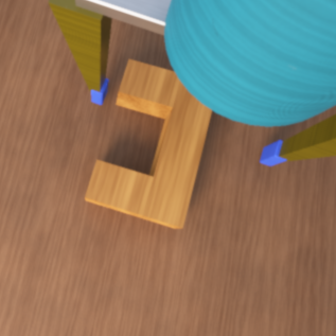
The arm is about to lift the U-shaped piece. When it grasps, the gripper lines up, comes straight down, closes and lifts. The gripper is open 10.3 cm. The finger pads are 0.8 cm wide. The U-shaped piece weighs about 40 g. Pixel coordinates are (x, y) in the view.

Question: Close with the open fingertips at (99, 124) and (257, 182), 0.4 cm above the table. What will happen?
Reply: It's held firmly, and lifts cleanly.
